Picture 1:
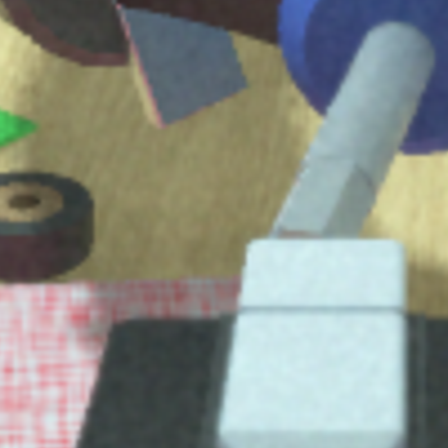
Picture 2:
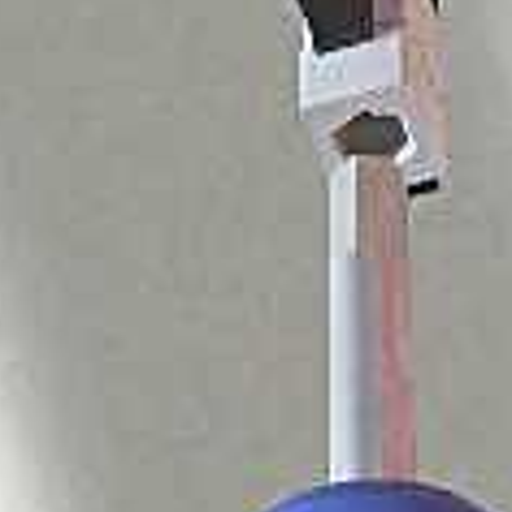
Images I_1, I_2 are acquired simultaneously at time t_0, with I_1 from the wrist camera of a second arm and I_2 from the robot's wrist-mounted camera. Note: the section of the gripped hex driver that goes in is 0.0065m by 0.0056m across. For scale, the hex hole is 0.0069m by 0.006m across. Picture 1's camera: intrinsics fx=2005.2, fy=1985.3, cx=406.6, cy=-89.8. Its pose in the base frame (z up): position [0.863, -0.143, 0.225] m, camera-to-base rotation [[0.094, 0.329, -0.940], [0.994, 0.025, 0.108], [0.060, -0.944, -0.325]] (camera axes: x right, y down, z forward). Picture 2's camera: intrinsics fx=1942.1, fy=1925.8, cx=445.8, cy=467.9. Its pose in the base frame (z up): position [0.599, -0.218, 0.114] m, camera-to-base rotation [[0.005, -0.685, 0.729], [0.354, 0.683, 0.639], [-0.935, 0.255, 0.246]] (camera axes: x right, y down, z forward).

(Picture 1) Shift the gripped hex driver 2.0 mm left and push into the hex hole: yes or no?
No. That move goes the wrong way. Tilt the gripped hex driver's back end 11.1° left and 4.4° away from the camera, pivoting on its leading end. Shift the gripped hex driver 2.0 mm right. Then push it straight in.
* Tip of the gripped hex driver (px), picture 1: (302, 259)
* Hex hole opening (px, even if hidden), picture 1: (327, 302)
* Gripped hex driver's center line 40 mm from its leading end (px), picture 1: (411, 28)
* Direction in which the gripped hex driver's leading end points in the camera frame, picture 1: [-0.20, 0.37, -0.91]
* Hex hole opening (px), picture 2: (373, 143)
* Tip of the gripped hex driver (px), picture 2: (368, 173)
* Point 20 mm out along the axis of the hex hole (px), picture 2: (374, 301)
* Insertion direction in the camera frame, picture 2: [-0.03, -0.75, 0.67]
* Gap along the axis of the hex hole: 6.6 mm
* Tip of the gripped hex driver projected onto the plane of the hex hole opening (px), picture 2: (367, 124)
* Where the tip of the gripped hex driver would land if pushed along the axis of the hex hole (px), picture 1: (297, 305)
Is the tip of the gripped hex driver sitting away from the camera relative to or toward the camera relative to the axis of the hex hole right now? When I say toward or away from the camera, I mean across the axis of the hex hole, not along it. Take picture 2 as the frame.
Toward
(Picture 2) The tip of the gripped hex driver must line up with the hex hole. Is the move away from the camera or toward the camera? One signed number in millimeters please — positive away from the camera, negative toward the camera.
2.0
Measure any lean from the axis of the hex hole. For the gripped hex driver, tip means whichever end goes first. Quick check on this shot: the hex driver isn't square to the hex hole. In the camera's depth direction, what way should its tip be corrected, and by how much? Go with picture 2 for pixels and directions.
Away from the camera, 11.9°
